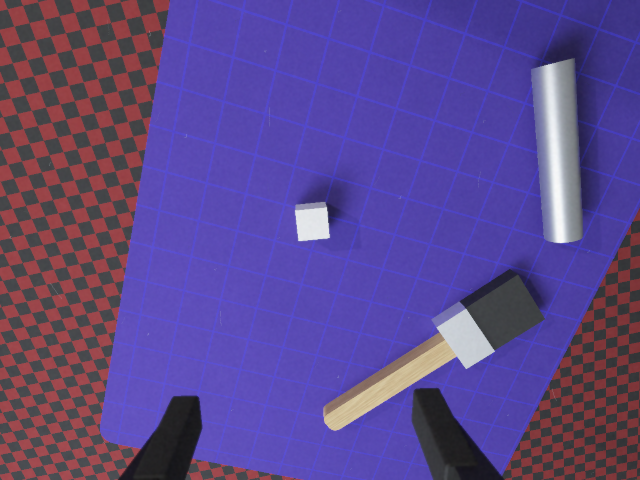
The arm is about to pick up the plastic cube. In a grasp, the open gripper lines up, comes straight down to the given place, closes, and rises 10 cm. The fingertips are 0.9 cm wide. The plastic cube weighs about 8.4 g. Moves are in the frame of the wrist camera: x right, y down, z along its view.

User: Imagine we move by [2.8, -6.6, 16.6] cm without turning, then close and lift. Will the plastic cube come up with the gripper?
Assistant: No.

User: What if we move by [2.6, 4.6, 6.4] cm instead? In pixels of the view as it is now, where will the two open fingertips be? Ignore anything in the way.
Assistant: [302, 451] and [434, 446]

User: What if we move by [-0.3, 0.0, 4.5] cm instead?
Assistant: [229, 362] and [379, 357]

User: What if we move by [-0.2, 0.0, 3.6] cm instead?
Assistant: [226, 369] and [384, 364]

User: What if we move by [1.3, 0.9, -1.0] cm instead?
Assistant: [238, 466] and [469, 457]

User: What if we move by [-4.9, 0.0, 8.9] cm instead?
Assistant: [159, 334] and [276, 331]

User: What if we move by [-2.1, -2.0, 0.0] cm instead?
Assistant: [128, 340] and [340, 335]

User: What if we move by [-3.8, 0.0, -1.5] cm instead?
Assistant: [26, 439] and [274, 430]

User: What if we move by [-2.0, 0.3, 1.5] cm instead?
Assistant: [153, 401] and [339, 395]
